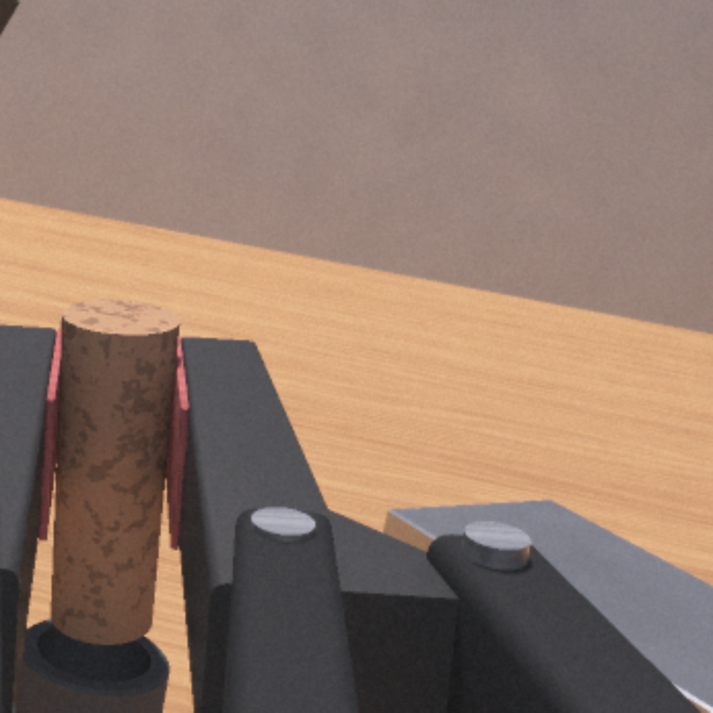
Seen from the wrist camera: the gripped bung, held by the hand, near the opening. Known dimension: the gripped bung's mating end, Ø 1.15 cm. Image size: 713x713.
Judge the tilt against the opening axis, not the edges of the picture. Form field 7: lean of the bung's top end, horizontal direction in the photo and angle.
Left, 6°

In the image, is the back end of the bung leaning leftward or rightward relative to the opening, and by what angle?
Leftward, 6°

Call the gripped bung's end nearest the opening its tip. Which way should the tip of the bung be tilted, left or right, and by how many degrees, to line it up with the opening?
Left, 6 degrees

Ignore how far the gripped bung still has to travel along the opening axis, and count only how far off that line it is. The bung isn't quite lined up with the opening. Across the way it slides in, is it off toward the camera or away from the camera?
away

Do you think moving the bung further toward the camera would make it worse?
No

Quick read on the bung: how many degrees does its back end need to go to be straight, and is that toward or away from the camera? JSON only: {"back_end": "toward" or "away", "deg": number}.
{"back_end": "away", "deg": 3}

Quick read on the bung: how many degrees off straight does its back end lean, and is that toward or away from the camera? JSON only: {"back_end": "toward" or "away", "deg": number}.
{"back_end": "toward", "deg": 3}

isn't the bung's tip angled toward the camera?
no
